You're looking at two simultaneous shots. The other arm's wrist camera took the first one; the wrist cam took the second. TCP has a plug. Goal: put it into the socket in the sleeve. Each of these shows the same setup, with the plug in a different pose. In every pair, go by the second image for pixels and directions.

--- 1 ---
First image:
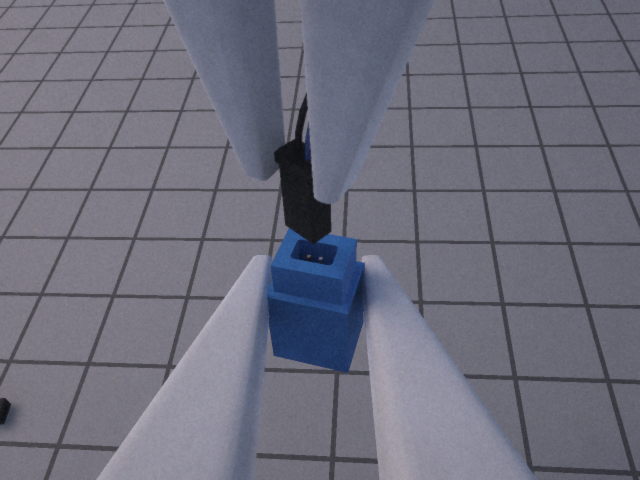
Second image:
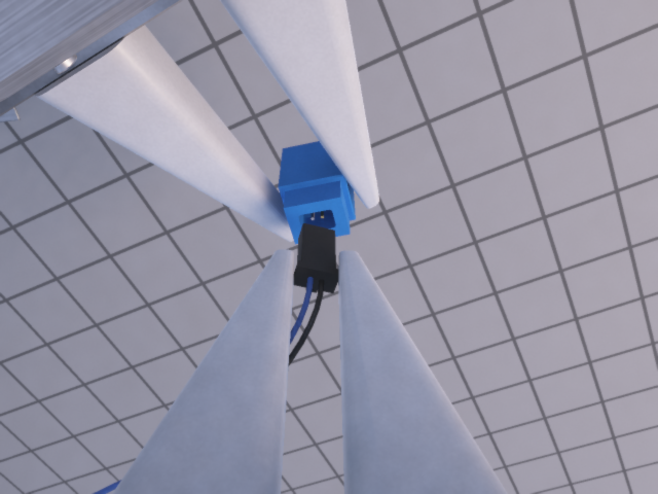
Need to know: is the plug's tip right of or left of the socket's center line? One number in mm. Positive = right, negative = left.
0

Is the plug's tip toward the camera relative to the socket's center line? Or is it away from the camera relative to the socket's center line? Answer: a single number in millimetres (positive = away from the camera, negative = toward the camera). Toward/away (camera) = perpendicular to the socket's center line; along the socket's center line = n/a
-2

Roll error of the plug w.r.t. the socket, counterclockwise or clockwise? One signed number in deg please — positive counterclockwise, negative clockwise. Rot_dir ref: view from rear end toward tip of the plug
-28.8
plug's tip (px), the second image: (316, 234)
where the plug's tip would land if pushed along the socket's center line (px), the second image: (317, 215)
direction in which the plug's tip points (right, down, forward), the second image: [0.00, -0.61, 0.80]

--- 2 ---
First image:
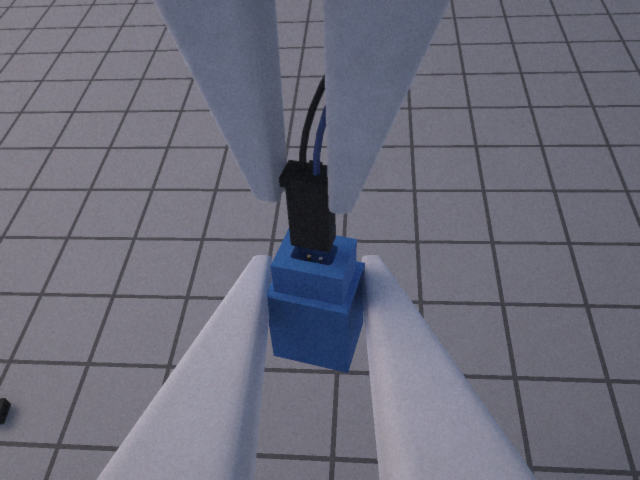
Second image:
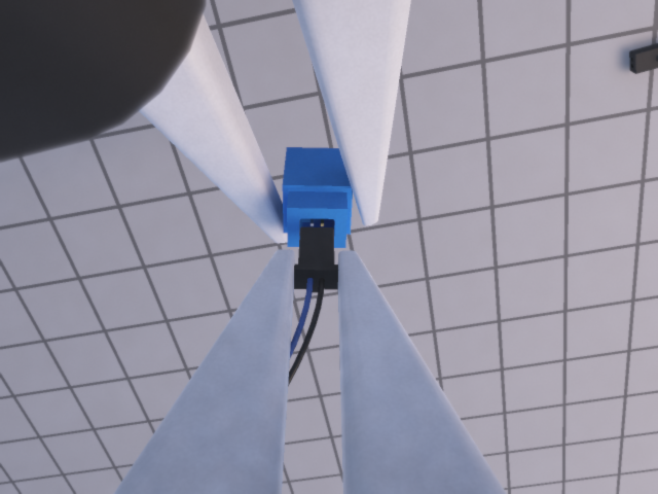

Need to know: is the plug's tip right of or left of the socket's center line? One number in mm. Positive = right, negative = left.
0

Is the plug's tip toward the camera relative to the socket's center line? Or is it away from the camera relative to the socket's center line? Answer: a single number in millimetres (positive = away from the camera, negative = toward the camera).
0

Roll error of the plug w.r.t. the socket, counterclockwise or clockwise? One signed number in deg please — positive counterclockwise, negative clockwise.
0.0
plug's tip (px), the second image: (316, 235)
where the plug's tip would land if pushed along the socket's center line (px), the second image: (317, 227)
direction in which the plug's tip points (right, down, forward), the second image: [0.00, -0.59, 0.81]

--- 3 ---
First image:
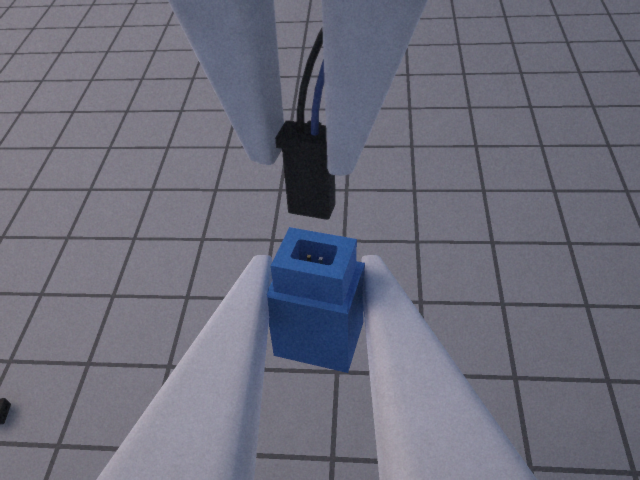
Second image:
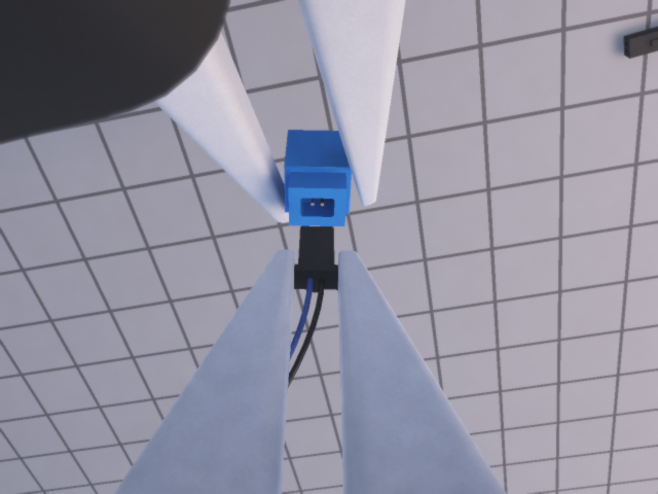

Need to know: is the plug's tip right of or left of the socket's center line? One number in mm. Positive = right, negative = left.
0

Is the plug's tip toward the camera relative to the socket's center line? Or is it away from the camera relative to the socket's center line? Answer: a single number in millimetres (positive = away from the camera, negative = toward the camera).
0

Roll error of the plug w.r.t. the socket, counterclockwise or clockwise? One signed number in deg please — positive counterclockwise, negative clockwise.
0.0
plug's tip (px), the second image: (316, 234)
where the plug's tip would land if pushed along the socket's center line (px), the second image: (317, 207)
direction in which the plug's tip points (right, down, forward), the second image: [0.00, -0.61, 0.80]

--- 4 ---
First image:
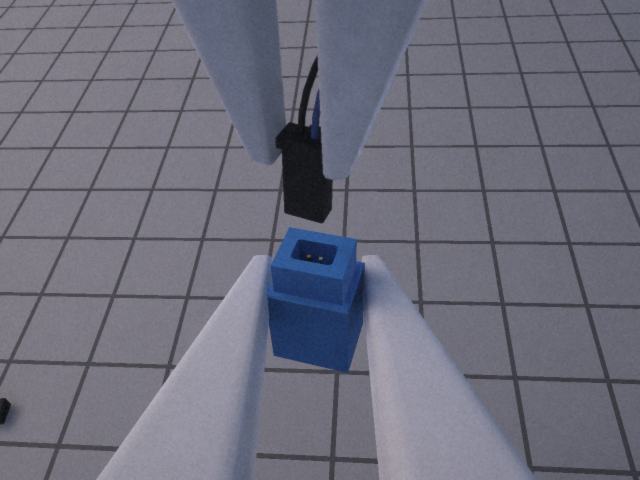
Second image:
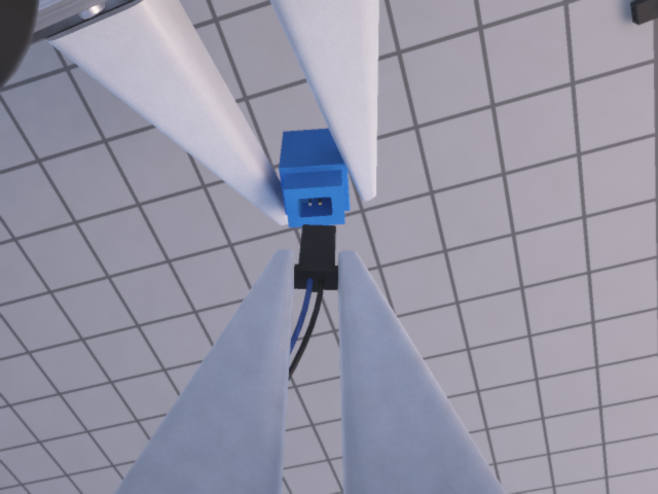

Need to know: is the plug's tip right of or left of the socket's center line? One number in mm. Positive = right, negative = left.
1

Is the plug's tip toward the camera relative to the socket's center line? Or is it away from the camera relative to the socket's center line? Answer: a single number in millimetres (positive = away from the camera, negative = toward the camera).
1

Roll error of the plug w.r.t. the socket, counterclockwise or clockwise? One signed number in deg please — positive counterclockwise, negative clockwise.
-5.8
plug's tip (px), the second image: (319, 232)
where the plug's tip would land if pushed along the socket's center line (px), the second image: (319, 209)
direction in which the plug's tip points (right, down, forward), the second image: [0.03, -0.63, 0.77]

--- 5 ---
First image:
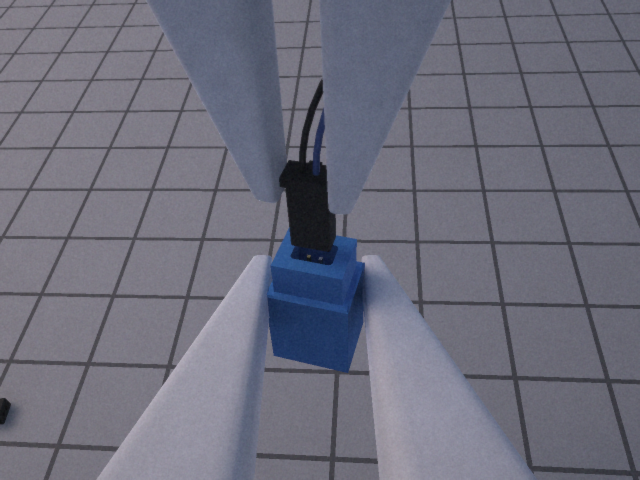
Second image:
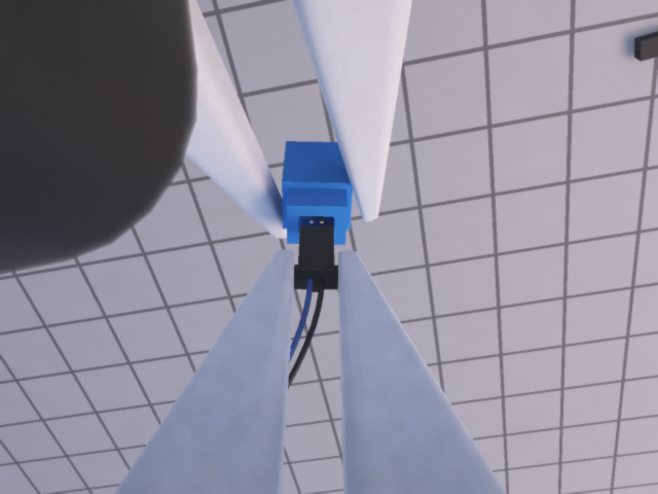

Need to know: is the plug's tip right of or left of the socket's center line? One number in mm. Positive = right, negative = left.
0

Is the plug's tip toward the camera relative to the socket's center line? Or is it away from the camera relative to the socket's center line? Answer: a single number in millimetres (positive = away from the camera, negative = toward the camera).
0

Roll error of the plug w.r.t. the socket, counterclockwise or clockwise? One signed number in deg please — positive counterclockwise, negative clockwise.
0.0
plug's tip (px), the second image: (316, 233)
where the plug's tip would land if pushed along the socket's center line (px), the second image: (316, 226)
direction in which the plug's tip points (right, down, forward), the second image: [-0.01, -0.62, 0.79]
